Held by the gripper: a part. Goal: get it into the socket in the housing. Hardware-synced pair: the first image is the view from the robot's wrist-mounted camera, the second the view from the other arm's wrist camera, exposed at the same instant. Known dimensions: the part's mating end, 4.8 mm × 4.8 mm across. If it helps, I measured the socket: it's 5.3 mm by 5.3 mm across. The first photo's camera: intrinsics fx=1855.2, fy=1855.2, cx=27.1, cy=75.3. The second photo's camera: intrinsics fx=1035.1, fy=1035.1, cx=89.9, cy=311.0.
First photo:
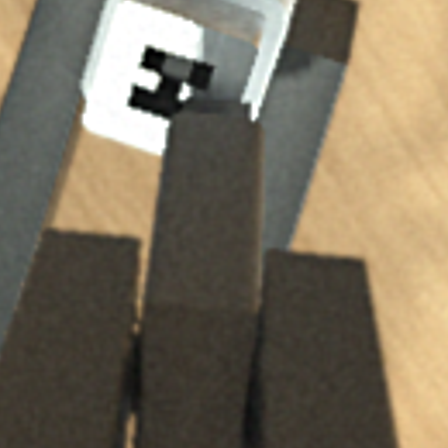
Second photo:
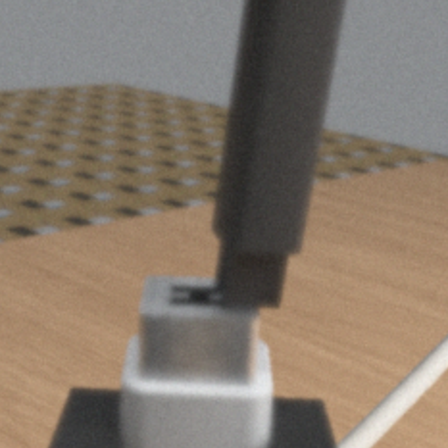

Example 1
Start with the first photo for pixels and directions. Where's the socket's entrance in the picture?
(169, 86)

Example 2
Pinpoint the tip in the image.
(215, 128)

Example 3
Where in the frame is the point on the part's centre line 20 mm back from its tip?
(204, 264)

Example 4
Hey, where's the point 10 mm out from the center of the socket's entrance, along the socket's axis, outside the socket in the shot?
(147, 141)

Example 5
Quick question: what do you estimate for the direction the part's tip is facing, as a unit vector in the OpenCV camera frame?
[0.13, -0.39, 0.91]

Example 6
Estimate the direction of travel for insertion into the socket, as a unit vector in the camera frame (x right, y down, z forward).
[0.22, -0.36, 0.91]

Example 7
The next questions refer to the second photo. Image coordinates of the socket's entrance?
(199, 296)

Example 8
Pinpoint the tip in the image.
(245, 297)

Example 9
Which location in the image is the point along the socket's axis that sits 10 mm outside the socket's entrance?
(204, 188)

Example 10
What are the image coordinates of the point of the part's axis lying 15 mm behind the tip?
(272, 130)

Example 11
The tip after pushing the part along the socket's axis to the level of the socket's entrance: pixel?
(245, 304)

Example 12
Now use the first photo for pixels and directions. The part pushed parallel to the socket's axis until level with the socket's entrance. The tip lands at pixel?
(216, 125)

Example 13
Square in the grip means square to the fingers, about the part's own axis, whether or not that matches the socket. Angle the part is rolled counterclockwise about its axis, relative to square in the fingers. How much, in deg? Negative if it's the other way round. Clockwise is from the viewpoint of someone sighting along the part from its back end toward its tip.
0

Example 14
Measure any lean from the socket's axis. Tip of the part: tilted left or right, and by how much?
Left by 5°

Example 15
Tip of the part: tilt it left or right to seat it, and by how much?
Right by 5°

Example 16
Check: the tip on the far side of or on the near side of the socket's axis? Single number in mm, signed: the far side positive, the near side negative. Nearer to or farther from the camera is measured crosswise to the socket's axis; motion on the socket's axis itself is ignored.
+1.6

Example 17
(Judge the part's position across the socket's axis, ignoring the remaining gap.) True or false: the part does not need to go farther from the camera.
True

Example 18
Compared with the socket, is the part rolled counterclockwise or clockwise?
counterclockwise

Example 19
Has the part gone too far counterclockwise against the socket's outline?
Yes

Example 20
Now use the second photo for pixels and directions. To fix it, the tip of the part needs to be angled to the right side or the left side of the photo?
It needs to be angled to the right side.

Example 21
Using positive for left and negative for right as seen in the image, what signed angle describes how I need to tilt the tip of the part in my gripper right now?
-5°
